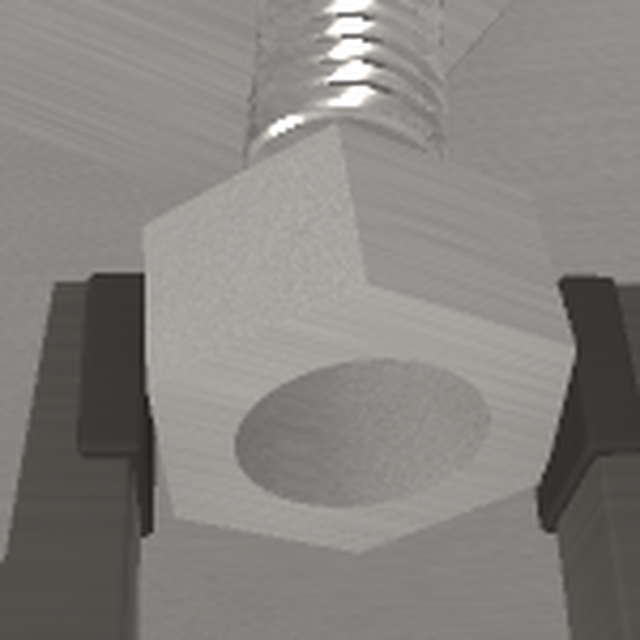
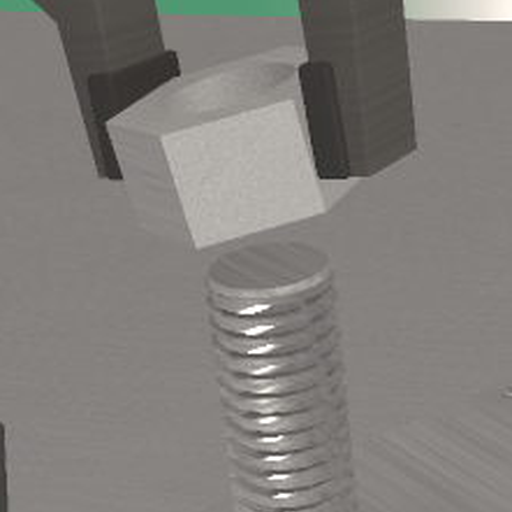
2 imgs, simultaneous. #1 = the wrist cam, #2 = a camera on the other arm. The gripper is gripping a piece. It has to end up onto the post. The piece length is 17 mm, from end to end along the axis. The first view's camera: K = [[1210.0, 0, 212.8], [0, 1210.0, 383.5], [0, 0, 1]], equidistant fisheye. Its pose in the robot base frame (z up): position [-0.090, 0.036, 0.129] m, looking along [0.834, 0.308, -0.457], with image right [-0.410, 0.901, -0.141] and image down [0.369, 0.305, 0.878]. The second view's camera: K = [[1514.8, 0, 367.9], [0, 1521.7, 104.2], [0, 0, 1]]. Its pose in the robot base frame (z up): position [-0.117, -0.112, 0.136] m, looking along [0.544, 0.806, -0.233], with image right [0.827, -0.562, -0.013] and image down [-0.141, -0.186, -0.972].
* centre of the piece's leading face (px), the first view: (338, 279)
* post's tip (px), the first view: (343, 186)
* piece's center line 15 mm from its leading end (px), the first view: (360, 418)
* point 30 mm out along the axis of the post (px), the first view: (327, 469)
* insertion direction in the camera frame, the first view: [0.10, -0.84, 0.53]
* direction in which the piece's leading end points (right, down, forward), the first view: [-0.05, -0.79, 0.61]
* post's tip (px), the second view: (268, 265)
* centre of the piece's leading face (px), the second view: (261, 195)
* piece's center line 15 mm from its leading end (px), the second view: (231, 100)
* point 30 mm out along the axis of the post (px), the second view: (246, 71)
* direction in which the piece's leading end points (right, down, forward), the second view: [0.26, 0.93, 0.27]
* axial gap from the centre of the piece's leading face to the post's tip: 11 mm
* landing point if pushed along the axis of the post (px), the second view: (268, 265)
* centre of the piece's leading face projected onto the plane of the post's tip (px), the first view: (343, 186)

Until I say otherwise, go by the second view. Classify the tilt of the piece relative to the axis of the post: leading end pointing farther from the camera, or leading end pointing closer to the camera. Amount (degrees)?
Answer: closer, 1°

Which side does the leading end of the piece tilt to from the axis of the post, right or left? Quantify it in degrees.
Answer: right, 10°

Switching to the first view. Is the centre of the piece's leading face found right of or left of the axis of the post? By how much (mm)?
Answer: 0 mm

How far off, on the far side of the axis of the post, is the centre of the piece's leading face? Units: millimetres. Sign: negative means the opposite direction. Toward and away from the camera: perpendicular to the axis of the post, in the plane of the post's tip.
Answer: 0
